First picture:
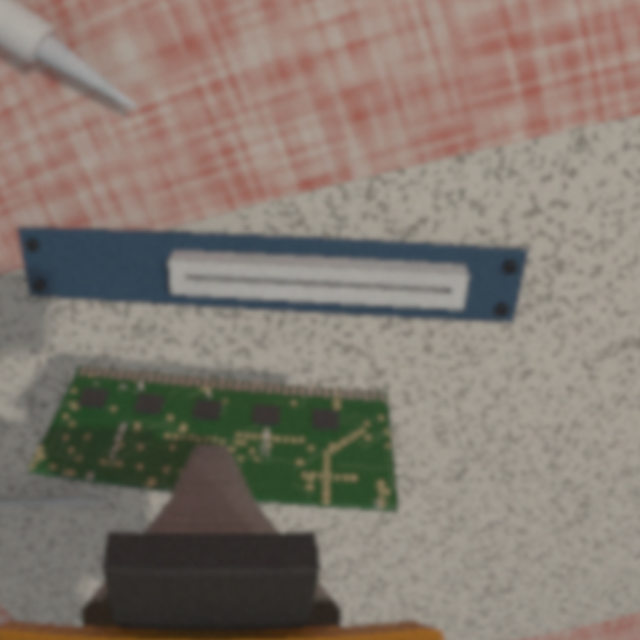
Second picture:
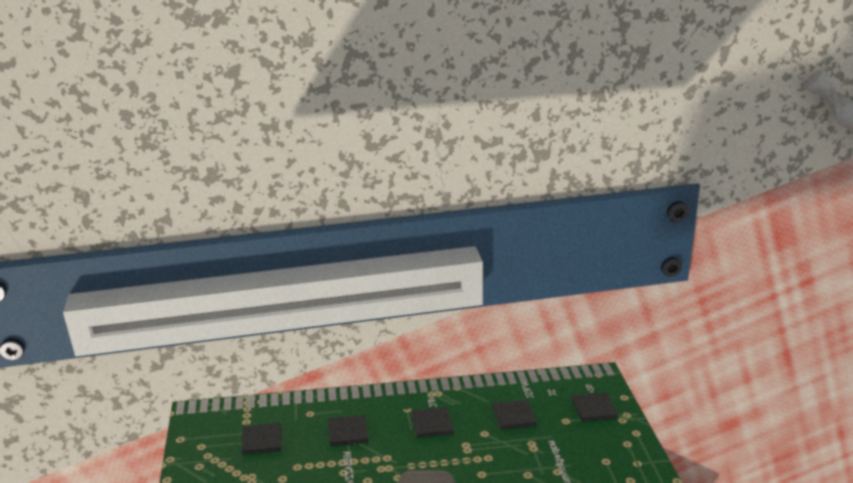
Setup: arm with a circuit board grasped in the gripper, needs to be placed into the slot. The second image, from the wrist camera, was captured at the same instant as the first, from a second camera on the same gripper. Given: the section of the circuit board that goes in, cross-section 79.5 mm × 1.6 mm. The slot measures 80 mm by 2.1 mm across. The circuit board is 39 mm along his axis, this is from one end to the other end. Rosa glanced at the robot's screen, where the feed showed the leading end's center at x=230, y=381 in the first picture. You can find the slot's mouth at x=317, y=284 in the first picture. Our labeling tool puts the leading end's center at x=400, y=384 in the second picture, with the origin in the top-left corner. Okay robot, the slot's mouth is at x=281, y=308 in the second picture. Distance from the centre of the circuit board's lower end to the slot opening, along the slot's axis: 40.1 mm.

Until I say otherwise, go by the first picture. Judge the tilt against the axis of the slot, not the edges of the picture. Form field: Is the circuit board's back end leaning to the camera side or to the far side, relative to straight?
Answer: The back end leans 2° to the far side.
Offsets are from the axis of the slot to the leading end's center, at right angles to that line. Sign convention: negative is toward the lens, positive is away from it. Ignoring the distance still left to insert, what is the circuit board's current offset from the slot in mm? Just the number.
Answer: 9
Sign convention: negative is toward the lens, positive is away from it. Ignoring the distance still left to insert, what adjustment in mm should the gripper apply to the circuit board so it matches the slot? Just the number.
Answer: -9
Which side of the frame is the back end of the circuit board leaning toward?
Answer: Right
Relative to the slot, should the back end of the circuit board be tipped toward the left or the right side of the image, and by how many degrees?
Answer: Toward the left side, 2 degrees
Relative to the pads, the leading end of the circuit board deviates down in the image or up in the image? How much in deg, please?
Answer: 1° up
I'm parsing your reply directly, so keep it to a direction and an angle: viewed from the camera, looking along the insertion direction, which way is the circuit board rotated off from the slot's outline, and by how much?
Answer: clockwise 2°
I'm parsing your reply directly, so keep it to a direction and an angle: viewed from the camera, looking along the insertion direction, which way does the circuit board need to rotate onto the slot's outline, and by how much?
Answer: counterclockwise 2°
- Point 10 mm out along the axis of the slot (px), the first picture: x=316, y=301
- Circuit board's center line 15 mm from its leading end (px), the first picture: x=222, y=421
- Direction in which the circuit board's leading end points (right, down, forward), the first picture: [0.14, -0.50, 0.85]
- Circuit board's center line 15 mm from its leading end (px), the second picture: x=411, y=438
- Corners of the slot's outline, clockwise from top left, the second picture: x=97, y=326, x=456, y=282, x=456, y=290, x=99, y=334
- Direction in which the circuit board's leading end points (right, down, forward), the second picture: [-0.14, -0.46, 0.87]
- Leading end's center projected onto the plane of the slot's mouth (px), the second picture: x=373, y=269
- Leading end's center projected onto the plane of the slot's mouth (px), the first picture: x=249, y=302
